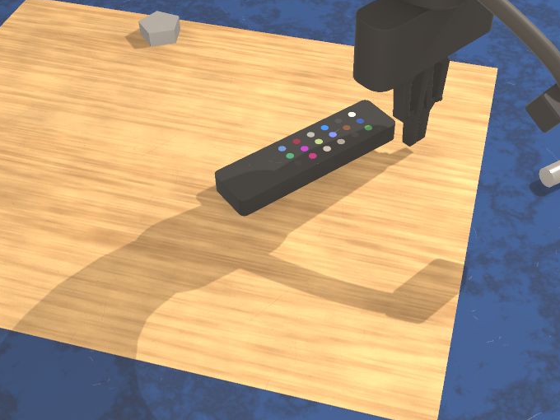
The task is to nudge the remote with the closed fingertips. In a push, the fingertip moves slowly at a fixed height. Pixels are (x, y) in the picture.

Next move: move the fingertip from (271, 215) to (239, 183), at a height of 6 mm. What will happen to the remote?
It slides, and turns clockwise by about 20° (seen from above).
